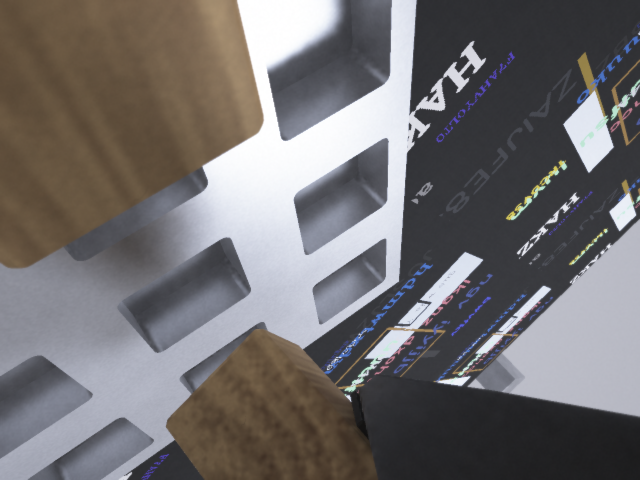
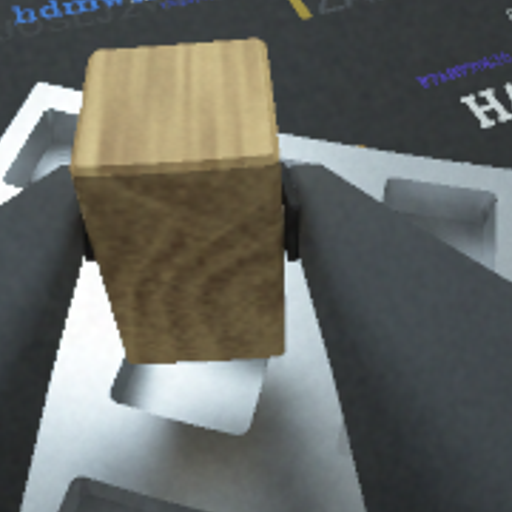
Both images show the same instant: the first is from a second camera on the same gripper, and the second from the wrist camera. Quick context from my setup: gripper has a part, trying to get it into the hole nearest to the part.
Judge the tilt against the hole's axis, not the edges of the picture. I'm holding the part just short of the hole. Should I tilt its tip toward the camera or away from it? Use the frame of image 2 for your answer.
Away from the camera.

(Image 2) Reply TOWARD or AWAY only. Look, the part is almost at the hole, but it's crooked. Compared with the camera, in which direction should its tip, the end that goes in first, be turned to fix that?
AWAY

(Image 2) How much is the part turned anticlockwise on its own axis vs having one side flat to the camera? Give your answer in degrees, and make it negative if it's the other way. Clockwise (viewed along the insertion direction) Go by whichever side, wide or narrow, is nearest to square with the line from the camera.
-6

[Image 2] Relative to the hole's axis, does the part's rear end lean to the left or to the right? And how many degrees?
left, 5 degrees

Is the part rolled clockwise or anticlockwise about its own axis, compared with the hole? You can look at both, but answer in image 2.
anticlockwise

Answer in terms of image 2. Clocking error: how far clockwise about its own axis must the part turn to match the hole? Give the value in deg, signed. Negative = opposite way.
17

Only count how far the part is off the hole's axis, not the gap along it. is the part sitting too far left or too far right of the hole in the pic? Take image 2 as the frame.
too far right

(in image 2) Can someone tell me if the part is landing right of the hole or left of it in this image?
It's landing right of it.
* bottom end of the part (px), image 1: [236, 379]
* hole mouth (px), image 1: [191, 298]
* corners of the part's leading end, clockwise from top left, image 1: [255, 328], [294, 345], [220, 422], [165, 420]
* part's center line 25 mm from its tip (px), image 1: [314, 473]
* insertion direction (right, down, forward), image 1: [-0.58, -0.66, 0.48]
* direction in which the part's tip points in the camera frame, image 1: [-0.67, -0.63, 0.40]
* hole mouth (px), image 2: [195, 360]
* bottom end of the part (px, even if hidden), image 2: [205, 301]
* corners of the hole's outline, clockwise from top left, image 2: [151, 288], [280, 318], [246, 437], [105, 399]
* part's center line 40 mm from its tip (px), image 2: [180, 139]
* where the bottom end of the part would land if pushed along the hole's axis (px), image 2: [205, 356]
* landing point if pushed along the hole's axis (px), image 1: [186, 305]

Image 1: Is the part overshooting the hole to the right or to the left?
left

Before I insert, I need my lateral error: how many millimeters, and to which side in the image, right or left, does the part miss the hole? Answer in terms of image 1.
2 mm, left
